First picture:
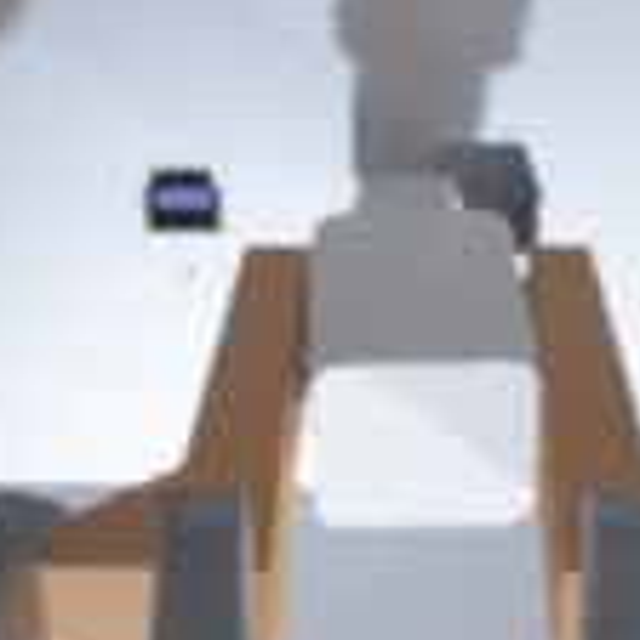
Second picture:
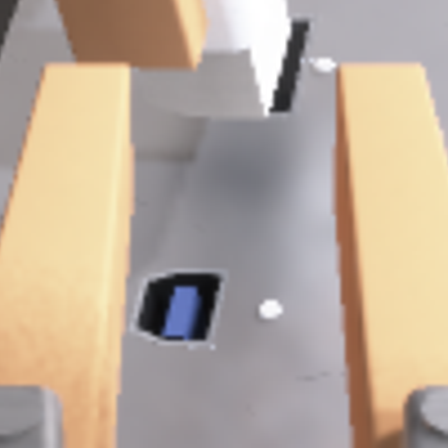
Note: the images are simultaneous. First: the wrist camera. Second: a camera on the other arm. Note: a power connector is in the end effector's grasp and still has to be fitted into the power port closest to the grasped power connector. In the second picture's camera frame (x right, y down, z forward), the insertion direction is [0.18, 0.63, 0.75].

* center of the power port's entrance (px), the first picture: (480, 199)
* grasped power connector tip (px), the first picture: (405, 232)
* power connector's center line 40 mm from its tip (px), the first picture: (423, 422)
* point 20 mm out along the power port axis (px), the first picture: (486, 278)
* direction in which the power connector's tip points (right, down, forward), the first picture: [-0.04, -0.49, 0.87]
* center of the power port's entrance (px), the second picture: (239, 64)
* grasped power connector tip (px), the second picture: (217, 73)
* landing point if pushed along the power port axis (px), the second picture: (230, 120)
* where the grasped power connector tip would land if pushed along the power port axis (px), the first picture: (406, 203)
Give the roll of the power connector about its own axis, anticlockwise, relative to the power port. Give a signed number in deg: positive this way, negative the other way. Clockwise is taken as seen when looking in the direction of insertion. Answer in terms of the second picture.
0
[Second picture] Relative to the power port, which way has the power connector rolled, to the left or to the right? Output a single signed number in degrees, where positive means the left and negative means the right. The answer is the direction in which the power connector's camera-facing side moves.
0
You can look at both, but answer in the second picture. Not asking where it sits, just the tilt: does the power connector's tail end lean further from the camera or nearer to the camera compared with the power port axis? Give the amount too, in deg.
further, 2°
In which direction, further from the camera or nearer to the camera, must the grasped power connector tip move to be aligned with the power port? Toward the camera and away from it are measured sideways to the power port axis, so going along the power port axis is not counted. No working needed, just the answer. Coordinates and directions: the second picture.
further
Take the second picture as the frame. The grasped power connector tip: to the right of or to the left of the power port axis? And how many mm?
left, 3 mm
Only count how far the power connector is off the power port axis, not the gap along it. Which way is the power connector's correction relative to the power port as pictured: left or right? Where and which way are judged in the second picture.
Right
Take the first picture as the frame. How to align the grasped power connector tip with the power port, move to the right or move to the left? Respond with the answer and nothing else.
right
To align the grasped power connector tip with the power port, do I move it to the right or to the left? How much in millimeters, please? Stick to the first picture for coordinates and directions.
right, 8 mm
